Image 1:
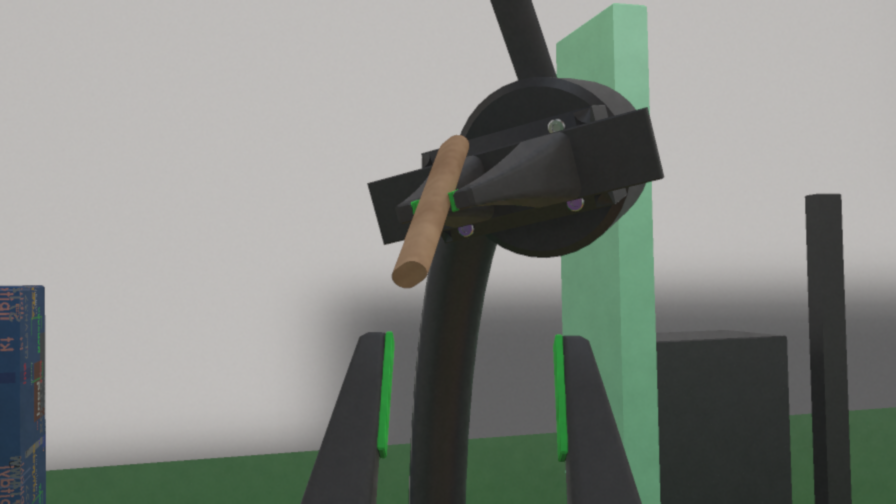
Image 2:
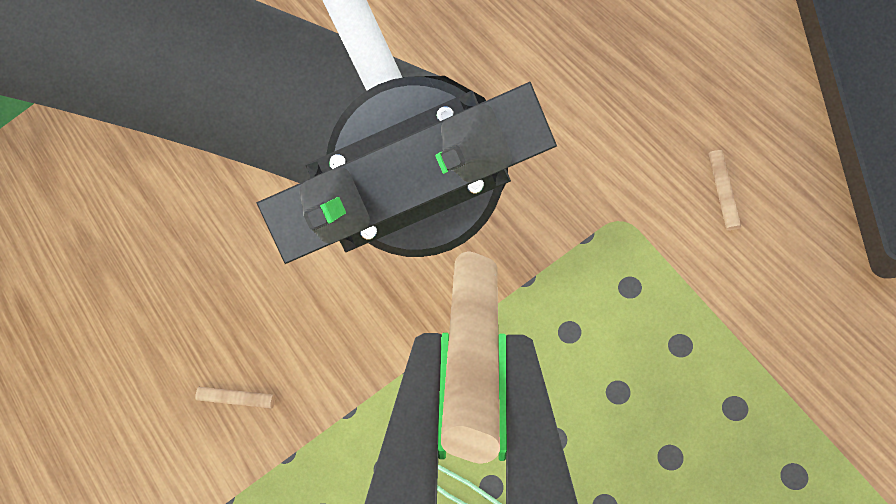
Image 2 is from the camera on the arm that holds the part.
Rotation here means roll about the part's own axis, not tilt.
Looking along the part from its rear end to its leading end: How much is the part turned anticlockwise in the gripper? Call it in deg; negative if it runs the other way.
-23
